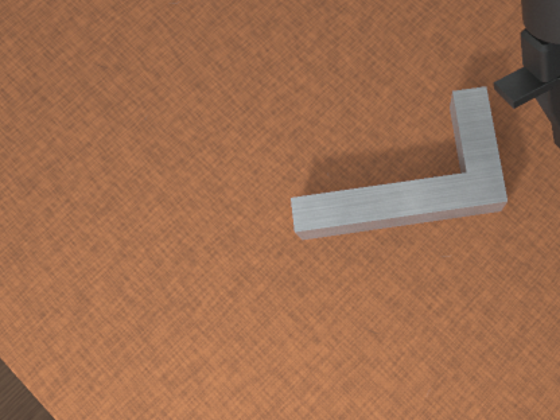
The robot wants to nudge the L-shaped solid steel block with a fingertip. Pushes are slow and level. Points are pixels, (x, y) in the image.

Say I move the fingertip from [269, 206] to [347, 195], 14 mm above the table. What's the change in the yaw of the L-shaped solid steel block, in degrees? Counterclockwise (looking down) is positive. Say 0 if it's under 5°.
0
